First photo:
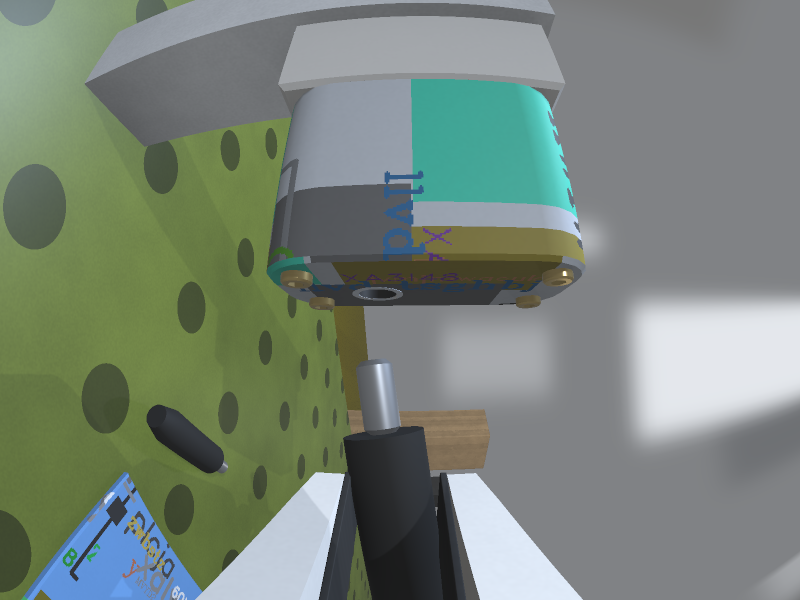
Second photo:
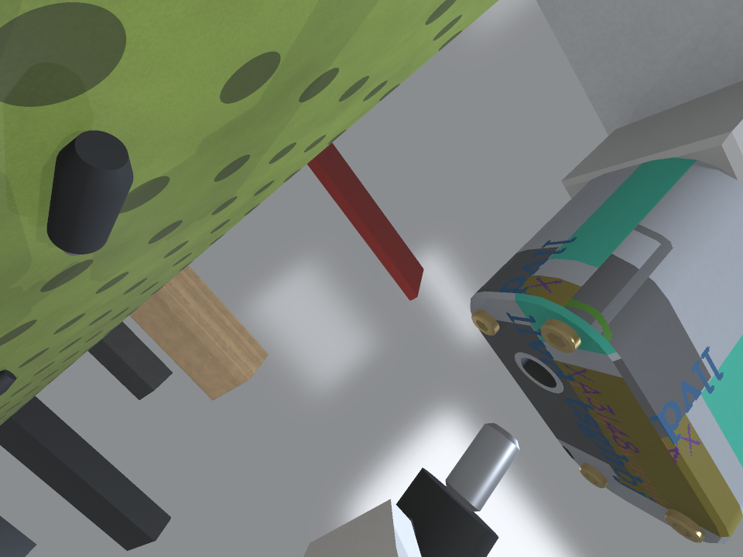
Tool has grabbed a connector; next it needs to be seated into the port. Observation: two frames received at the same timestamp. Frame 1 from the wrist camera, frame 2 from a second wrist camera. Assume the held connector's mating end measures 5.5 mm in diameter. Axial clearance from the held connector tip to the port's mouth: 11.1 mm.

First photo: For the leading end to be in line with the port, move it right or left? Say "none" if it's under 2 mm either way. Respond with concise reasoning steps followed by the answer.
Leading end at (373, 360), port at (377, 294)
Gap along the axis ≈ 11.1 mm
Pushed straight in, it lands at (374, 289)
Its miss has a component of 3.5 px left
Scale that way ≈ 6.25 px/mm
Offset = 3.5 / 6.25 = 0.6 mm
=> none
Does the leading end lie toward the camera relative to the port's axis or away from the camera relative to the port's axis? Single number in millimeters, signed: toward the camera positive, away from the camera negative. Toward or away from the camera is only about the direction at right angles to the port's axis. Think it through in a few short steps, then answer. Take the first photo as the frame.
The first photo: leading end at (373, 360), port at (377, 294)
The second photo: leading end at (505, 432), port at (538, 372)
Let g be the gap along the axis, d the offset away from the first photo's camera, and s the offset to the right in the first photo
s ≈ -0.6 mm
In the first photo it looks 10.0 mm out along the axis: 0.97 g + 0.26 d = 10.0
In the second photo it looks 1.8 mm across the axis (right is positive): -0.73 d + 0.69 s = 1.8
Solving: g = 11.1 mm, d = -3.0 mm
=> 3.0
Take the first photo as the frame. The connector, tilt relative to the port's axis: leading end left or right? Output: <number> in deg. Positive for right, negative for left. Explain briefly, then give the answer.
Leading end at (373, 360)
30 mm back along its center line: (401, 547)
If it were straight, that would be at (374, 549)
The difference has a component of 27.1 px right
At about 6.51 px/mm, that's 27.1 / 6.51 = 4.2 mm
Its back end leans asin(4.2 / 30) = 8° that way, so its leading end points left
=> -8
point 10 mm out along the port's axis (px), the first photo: (376, 355)
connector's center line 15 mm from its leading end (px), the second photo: (440, 527)
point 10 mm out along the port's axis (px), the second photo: (496, 419)
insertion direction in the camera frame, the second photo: [0.73, -0.63, 0.26]
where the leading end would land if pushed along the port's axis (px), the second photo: (553, 376)
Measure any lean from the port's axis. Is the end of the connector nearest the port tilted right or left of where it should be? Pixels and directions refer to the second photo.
left
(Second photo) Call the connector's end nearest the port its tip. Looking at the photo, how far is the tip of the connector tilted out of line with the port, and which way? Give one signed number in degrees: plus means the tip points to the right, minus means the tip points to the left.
-6°
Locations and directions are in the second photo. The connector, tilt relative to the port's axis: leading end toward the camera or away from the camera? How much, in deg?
toward, 6°
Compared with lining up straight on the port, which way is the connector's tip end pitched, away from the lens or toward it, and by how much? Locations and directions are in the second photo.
Toward the lens, 6°
